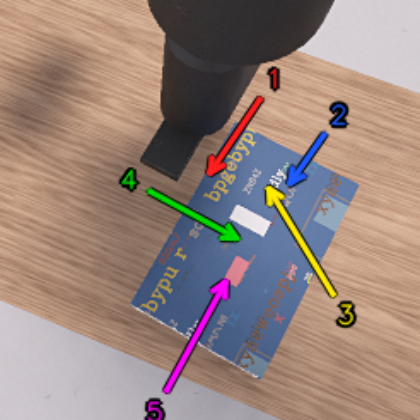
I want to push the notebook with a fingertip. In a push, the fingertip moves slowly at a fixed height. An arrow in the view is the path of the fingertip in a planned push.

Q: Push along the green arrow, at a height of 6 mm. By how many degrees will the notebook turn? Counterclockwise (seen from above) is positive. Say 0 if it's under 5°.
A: 0
